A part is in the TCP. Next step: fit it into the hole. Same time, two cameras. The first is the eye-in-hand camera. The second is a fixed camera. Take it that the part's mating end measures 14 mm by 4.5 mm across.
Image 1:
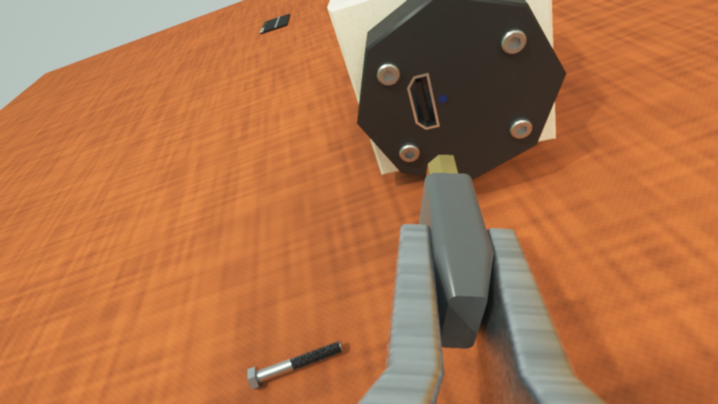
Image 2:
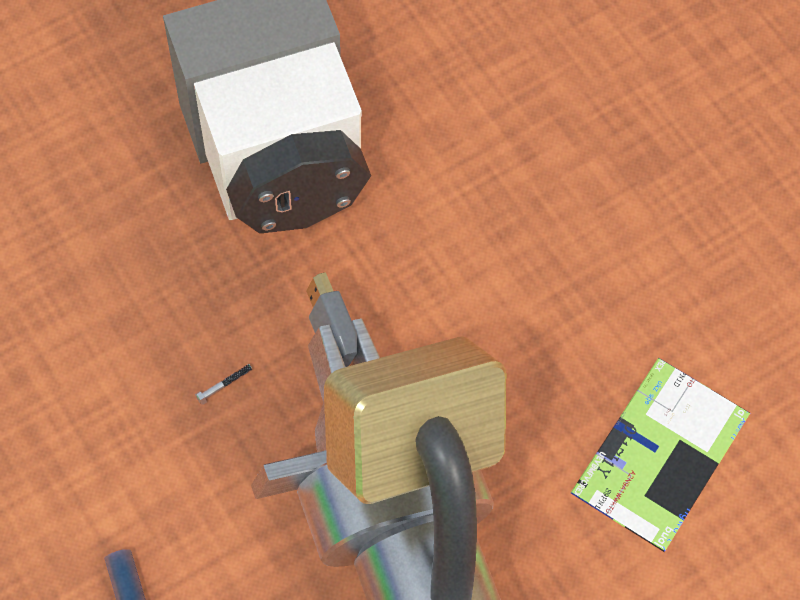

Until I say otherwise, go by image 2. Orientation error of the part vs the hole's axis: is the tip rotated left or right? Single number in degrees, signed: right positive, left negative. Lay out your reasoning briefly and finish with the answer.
Tip at [314, 282]
30 mm back along its center line: [344, 353]
If it were straight, that would be at [341, 354]
The difference has a component of 2.8 px right
At about 2.79 px/mm, that's 2.8 / 2.79 = 1.0 mm
Its rear end leans asin(1.0 / 30) = 2° that way, so its tip points left
Answer: -2
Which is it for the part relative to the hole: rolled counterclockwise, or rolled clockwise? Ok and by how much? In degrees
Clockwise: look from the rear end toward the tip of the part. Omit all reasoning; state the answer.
clockwise, 18°
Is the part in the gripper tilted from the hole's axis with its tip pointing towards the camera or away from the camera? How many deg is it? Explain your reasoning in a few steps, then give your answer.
If it were straight, the part would be seen about 67° from end-on
It's seen about 66° from end-on
Its rear end leans 67 - 66 = 1° towards the camera, so its tip points away from the camera
Answer: away, 1°
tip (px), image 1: [436, 184]
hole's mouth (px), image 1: [422, 103]
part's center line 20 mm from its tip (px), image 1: [449, 257]
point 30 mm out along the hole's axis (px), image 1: [430, 170]
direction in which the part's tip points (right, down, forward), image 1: [0.03, -0.62, 0.79]
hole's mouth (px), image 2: [283, 202]
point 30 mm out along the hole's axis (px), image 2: [308, 271]
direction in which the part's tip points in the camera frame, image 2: [-0.37, -0.85, 0.37]
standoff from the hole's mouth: 34.9 mm
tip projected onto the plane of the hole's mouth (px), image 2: [285, 202]
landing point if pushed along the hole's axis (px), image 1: [425, 103]
